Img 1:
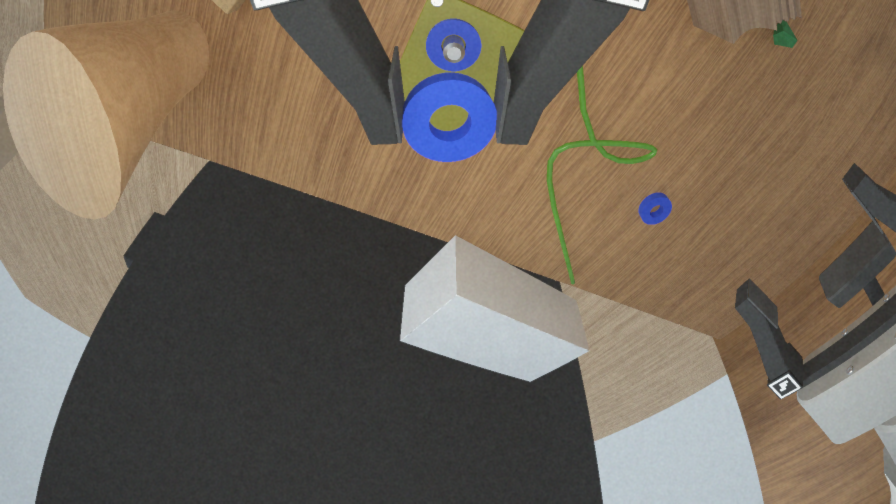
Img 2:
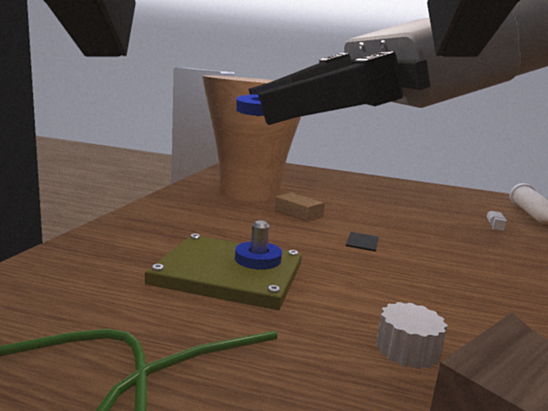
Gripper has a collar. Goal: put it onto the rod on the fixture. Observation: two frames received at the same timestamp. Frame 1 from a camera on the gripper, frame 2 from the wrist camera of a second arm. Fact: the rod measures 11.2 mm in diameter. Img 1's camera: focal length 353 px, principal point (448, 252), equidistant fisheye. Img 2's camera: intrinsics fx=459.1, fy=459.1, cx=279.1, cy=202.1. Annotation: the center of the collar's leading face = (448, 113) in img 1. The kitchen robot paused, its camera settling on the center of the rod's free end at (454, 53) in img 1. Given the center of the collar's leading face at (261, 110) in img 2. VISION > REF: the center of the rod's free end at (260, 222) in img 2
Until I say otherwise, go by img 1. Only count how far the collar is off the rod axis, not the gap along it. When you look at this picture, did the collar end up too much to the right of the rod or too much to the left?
left
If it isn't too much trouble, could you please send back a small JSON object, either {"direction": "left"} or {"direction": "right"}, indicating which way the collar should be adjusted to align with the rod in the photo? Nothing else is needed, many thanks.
{"direction": "right"}
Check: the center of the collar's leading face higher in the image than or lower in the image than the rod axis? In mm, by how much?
4.4 mm lower
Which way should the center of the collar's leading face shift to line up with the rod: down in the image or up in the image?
up
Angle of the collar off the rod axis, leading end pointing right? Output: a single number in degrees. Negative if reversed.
-6
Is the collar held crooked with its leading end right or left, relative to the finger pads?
left
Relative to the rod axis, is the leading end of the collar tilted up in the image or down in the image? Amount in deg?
4° up
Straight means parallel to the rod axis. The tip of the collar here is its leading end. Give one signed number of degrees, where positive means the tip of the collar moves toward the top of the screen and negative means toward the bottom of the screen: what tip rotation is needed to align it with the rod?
-4
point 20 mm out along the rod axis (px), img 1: (454, 63)
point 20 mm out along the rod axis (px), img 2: (263, 192)
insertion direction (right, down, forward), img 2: [-0.09, 0.96, 0.28]
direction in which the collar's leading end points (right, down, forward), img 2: [-0.04, 0.92, 0.39]
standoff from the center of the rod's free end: 70.4 mm
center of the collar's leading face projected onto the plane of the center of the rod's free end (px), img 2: (253, 220)
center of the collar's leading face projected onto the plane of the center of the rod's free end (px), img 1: (448, 61)
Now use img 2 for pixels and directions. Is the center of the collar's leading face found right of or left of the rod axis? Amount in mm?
4.9 mm left
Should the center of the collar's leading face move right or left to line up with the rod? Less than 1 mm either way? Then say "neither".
right
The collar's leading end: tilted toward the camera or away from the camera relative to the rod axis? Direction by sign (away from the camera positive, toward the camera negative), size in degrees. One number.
6
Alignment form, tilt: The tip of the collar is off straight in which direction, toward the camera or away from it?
The tip is off straight by 6° away from the camera.
